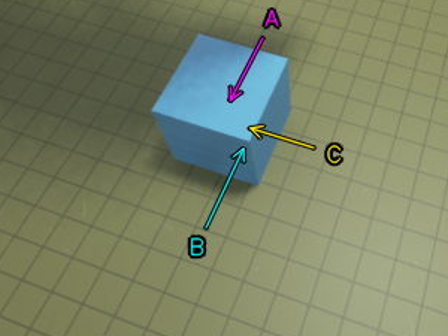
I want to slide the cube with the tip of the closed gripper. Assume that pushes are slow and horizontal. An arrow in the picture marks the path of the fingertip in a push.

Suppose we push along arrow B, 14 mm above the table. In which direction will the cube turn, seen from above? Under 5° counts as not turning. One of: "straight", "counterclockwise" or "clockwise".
counterclockwise
